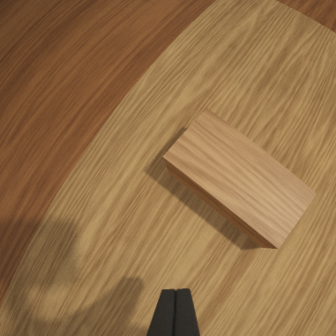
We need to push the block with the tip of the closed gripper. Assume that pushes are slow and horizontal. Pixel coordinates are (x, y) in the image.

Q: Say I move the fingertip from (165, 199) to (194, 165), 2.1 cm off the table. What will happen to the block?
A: It slides, and turns clockwise by about 15° (seen from above).
